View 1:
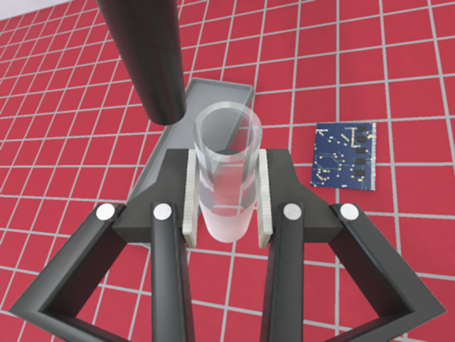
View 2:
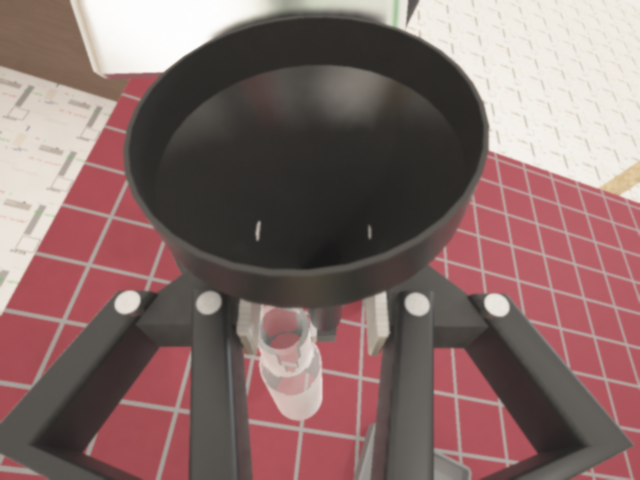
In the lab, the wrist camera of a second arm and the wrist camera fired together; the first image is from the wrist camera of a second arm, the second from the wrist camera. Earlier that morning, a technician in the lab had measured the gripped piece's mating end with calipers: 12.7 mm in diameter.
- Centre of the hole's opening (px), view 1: (227,130)
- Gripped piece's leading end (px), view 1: (166,107)
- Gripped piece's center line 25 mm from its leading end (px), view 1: (143,21)
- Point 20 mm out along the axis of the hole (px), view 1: (227,83)
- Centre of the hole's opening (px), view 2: (281,327)
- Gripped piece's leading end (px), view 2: (325,316)
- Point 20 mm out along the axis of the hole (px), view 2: (275,304)
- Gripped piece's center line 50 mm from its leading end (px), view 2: (316,232)
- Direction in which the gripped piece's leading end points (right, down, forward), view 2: [0.05, 0.53, 0.85]
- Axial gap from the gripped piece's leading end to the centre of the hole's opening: 10.0 mm
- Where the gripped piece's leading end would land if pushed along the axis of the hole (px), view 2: (325,327)
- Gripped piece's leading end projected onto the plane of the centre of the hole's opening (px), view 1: (173,128)
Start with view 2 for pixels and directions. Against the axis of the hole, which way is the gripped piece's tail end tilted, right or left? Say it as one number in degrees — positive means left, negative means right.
2.4
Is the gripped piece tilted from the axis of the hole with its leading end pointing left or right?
Right
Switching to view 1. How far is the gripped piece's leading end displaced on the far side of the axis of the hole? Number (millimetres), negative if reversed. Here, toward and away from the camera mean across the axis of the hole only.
3.3
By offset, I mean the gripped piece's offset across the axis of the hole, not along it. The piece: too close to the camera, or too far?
Too far
